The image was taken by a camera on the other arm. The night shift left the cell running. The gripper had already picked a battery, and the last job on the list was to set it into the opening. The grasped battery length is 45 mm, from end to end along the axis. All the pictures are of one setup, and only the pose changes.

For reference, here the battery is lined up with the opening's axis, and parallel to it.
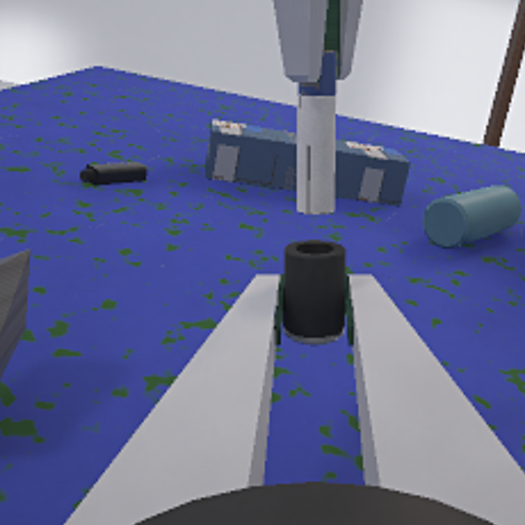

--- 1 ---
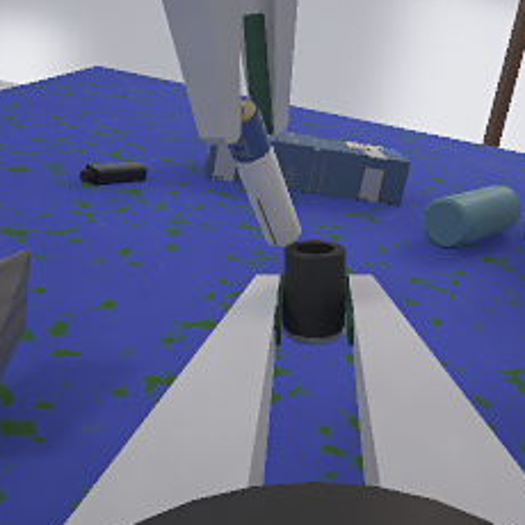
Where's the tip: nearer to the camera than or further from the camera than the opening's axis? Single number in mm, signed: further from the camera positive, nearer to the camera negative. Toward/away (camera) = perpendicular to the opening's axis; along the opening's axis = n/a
4.8
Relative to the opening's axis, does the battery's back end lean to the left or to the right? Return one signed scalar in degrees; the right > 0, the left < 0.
-14
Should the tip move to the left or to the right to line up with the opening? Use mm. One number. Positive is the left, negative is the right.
-8.9
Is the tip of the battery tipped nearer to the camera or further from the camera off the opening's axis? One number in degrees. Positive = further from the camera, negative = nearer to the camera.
31

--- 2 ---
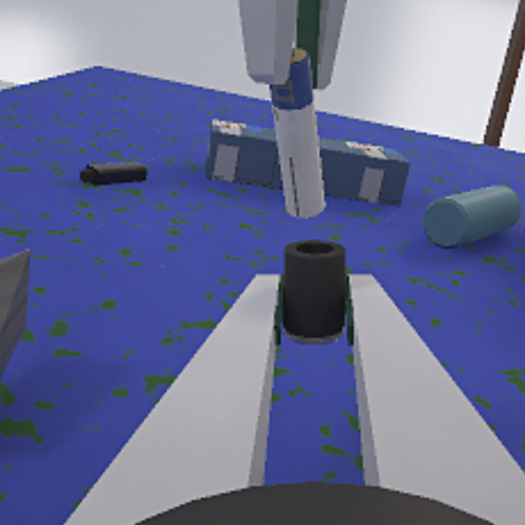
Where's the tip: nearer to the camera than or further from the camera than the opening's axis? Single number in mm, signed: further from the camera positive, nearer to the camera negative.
-3.5
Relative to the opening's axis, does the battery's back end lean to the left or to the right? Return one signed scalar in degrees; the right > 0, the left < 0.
-6
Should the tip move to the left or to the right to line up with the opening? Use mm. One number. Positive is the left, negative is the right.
-2.6
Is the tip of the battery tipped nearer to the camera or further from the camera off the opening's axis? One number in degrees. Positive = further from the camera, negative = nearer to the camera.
21

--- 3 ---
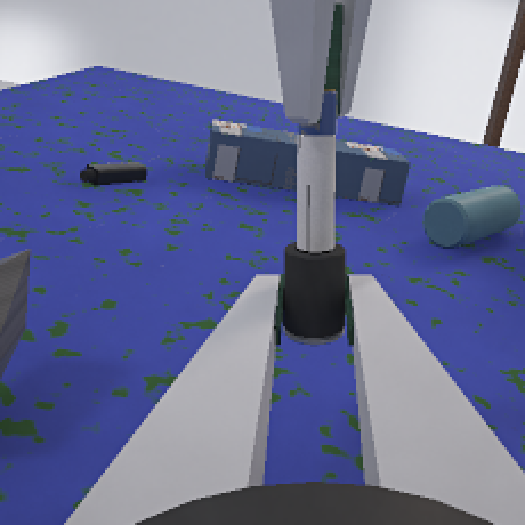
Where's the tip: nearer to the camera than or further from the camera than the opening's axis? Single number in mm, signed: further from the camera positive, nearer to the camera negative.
0.0
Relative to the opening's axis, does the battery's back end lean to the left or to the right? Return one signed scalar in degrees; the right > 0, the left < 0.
0
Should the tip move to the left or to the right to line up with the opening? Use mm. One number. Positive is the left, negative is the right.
0.0
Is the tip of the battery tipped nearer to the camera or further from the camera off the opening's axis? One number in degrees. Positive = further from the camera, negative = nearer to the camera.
0

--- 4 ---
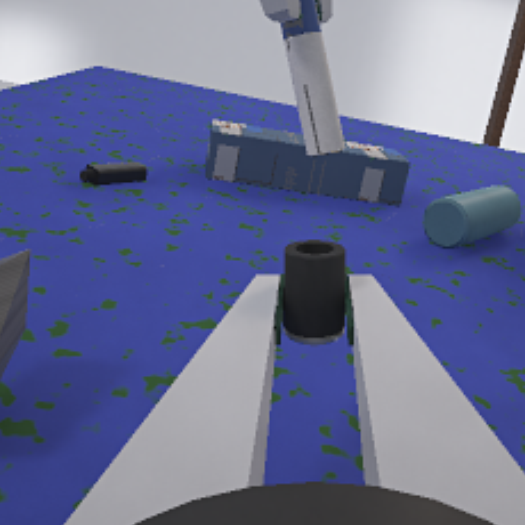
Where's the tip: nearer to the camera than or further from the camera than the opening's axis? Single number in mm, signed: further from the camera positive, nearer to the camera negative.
-1.2
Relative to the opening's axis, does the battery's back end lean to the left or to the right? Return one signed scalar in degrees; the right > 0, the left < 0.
-12
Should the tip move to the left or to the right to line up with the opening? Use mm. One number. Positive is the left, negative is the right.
2.9
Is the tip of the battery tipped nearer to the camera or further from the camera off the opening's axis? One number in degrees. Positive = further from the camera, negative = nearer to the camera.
-6

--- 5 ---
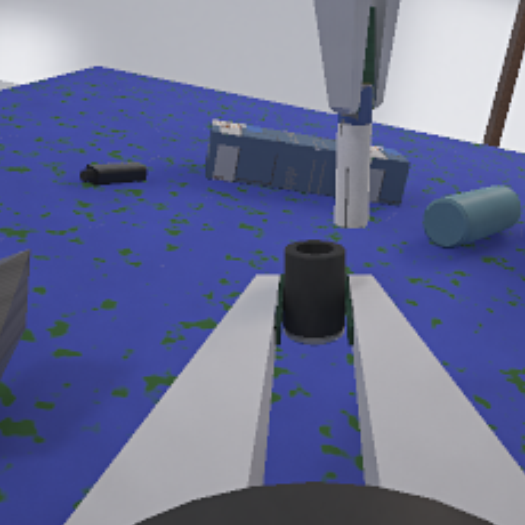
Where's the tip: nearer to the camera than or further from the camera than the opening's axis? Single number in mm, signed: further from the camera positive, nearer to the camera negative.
23.6
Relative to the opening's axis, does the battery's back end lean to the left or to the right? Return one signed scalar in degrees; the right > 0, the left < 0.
1
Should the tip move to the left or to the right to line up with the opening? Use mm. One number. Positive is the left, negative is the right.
10.6
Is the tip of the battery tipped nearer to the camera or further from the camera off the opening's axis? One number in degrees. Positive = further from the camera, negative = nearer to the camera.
1

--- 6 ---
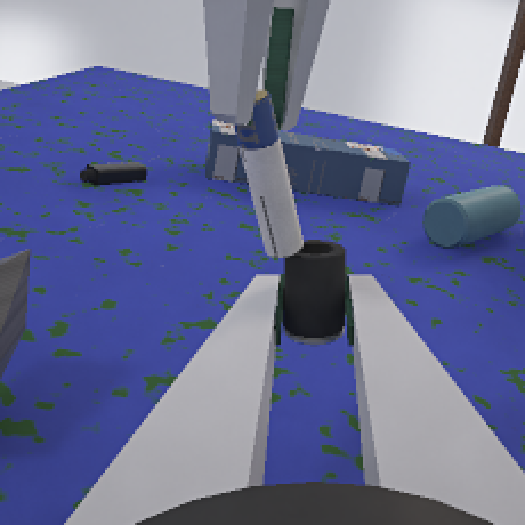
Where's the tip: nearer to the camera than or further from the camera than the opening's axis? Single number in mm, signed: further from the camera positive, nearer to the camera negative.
-5.3
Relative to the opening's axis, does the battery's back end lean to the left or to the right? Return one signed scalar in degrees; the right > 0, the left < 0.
-11
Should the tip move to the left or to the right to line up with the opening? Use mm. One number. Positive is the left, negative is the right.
-8.3
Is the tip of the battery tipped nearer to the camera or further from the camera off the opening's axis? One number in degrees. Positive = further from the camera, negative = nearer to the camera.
16

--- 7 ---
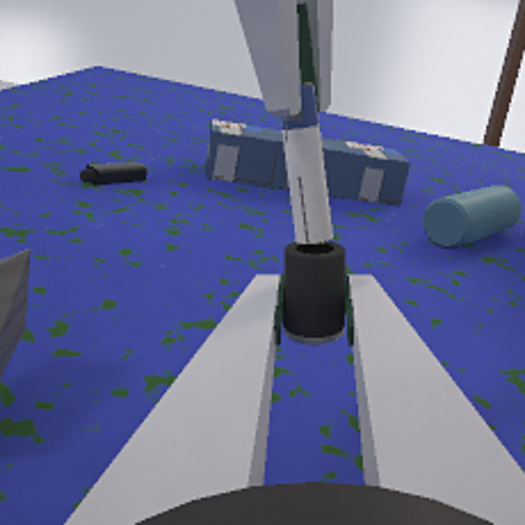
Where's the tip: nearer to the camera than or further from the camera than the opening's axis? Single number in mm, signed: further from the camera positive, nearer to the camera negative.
2.4
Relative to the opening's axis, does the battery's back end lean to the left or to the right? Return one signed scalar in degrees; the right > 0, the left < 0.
-8
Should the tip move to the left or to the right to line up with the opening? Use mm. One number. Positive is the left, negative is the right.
-0.1
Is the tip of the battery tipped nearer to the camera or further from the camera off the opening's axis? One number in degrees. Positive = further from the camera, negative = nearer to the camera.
-6
